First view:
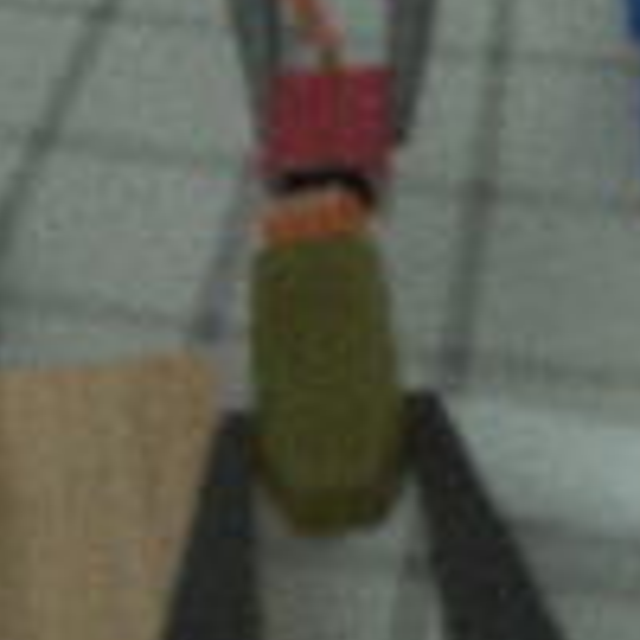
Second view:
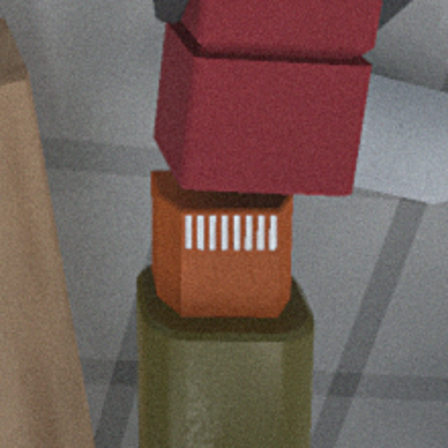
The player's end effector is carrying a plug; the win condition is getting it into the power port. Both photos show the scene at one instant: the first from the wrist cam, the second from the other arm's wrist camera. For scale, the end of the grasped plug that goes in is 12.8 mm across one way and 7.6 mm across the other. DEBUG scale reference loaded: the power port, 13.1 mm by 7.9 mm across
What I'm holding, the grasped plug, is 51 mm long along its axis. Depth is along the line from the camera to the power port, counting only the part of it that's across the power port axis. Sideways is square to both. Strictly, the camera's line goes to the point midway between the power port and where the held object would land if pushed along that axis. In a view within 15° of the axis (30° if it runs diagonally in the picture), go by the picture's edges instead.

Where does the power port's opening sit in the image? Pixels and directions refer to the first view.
(325,192)
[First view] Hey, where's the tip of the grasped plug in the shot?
(312,214)
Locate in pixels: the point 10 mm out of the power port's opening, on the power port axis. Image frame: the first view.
(320,239)
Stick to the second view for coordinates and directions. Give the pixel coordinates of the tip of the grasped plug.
(222,188)
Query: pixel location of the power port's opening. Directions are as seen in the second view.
(247,167)
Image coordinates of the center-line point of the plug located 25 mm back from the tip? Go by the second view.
(220,407)
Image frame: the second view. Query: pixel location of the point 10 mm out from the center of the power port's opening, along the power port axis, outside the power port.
(234,262)
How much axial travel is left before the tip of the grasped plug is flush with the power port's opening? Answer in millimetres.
3 mm
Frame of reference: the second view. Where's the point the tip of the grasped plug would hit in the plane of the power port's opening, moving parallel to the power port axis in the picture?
(226,160)
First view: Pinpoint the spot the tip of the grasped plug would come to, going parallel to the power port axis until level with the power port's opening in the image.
(314,200)
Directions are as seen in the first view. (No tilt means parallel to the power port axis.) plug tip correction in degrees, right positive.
7
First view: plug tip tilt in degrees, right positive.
-7
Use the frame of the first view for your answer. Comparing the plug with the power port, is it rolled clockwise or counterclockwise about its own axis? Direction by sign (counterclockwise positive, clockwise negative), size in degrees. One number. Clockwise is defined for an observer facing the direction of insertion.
6
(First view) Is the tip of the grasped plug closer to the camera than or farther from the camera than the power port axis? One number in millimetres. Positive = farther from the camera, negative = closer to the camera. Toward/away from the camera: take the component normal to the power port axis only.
1
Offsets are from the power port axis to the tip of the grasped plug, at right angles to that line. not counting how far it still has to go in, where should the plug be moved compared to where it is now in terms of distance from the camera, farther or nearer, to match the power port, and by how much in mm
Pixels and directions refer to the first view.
nearer, 1 mm
